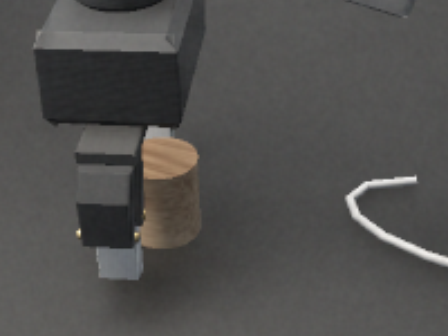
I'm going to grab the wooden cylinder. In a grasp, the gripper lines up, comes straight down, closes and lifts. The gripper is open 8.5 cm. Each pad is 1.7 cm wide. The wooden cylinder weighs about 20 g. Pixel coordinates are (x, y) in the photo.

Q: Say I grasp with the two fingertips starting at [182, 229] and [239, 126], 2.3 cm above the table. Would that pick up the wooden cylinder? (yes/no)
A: no
